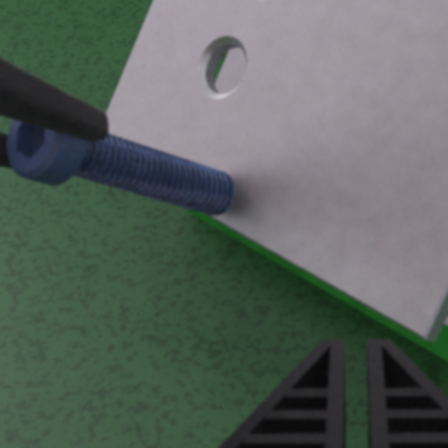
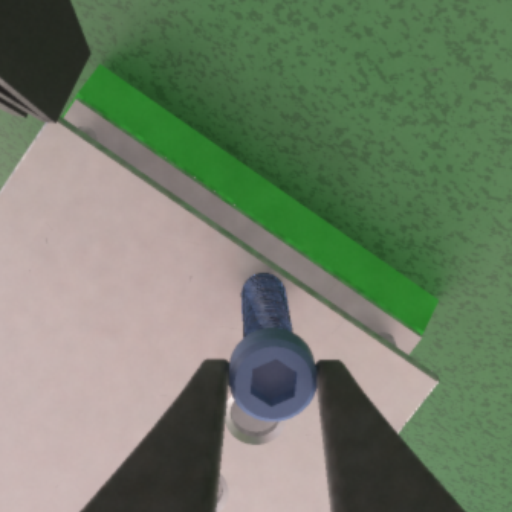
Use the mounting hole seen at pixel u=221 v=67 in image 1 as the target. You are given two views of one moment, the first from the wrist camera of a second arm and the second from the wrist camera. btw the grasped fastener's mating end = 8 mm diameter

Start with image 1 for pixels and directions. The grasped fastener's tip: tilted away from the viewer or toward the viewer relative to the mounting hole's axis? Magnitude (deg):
Toward, 3.0°
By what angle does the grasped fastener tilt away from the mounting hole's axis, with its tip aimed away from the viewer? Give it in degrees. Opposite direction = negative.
-3.0
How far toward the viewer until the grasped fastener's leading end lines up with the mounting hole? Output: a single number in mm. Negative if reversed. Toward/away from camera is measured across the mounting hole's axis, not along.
-10.6
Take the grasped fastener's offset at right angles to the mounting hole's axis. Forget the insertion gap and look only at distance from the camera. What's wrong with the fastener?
Too close to the camera.
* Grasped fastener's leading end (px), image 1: [219, 194]
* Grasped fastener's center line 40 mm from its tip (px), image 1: [34, 137]
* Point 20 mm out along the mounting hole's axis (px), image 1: [143, 33]
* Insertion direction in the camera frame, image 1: [0.57, 0.15, 0.81]
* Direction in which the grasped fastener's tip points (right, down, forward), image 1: [0.60, 0.18, 0.78]
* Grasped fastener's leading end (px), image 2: [263, 293]
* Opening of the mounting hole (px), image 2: [255, 415]
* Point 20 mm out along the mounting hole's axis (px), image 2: [254, 462]
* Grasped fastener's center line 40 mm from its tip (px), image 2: [273, 381]
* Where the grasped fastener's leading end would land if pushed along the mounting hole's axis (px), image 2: [263, 291]
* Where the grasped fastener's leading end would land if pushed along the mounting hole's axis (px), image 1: [223, 195]
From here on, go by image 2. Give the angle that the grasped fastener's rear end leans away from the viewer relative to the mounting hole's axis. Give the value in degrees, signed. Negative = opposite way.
1.8
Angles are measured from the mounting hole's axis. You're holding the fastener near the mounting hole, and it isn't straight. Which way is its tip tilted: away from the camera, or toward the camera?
toward
